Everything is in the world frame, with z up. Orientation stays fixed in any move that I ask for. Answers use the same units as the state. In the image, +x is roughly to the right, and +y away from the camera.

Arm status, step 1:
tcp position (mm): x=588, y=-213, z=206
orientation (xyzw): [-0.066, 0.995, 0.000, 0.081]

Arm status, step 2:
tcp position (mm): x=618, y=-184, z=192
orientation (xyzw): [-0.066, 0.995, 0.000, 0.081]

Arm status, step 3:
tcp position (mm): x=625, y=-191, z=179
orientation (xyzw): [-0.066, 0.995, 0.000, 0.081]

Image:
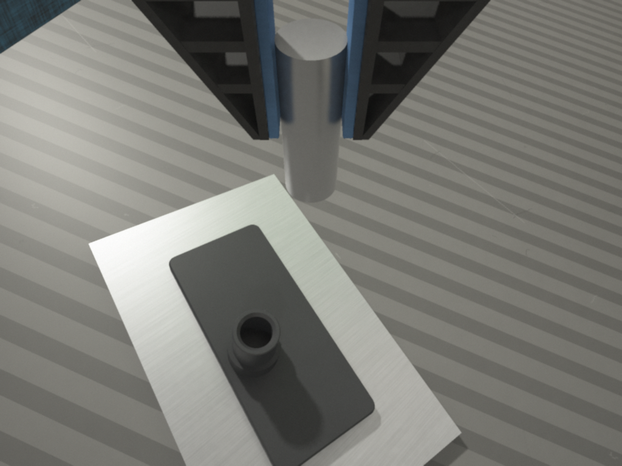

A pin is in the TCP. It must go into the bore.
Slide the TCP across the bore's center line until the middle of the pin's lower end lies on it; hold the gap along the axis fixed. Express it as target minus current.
x=-7, y=-4, z=0
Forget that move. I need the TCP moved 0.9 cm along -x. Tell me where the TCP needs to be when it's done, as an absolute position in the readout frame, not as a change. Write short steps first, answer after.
Now at x=625, y=-191, z=179
Move by x=-9, y=0, z=0
x: 625 - 9 = 616
y: -191 + 0 = -191
z: 179 + 0 = 179
So: x=616, y=-191, z=179
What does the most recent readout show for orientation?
[-0.066, 0.995, 0.000, 0.081]
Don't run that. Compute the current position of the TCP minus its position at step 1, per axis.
x=37, y=22, z=-27
